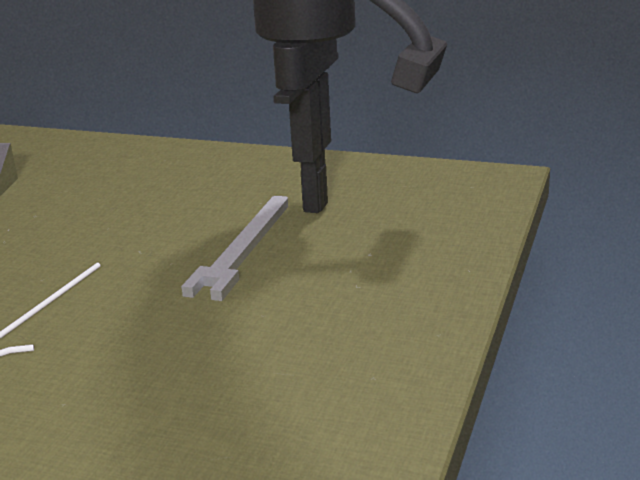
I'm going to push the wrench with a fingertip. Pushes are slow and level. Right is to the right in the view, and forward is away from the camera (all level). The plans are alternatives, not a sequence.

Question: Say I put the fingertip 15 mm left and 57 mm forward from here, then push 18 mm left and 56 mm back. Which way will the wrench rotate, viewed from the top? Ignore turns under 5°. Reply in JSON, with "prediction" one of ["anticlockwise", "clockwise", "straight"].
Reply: {"prediction": "straight"}

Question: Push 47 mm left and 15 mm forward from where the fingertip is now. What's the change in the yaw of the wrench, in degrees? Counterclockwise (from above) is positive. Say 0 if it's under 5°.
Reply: 16

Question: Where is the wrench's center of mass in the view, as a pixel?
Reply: (241, 246)
